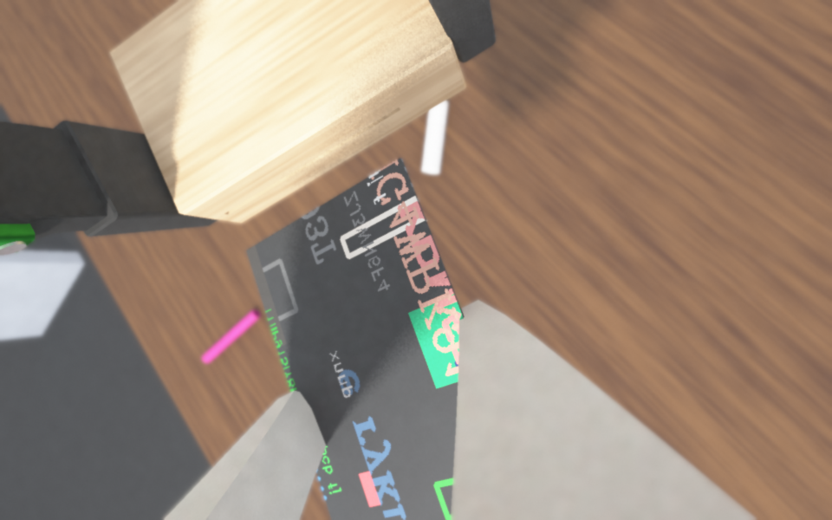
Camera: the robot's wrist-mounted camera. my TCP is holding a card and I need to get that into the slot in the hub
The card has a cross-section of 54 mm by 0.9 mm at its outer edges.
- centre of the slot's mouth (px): (309, 163)
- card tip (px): (316, 208)
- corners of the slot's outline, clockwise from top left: (225, 213), (396, 108), (398, 110), (229, 213)
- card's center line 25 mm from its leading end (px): (348, 299)
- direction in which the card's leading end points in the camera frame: [-0.35, -0.92, 0.17]
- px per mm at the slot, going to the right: 3.9
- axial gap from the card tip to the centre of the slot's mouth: 12 mm
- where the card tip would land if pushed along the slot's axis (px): (298, 169)
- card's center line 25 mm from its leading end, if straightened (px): (358, 295)
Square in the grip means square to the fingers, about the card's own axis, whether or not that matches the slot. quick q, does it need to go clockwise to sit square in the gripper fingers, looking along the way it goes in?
yes
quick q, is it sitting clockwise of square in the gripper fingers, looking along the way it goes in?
no
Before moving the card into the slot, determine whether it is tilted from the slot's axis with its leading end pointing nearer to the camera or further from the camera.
further
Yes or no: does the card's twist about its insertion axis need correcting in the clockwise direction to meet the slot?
Yes
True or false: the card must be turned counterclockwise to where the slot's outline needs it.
False
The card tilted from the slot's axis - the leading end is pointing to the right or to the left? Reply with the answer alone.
right
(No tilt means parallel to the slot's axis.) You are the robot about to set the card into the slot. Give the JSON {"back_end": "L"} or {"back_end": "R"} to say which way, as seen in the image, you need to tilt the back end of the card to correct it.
{"back_end": "R"}
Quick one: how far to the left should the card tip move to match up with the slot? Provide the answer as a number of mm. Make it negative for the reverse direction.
-3
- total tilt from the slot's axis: 6°
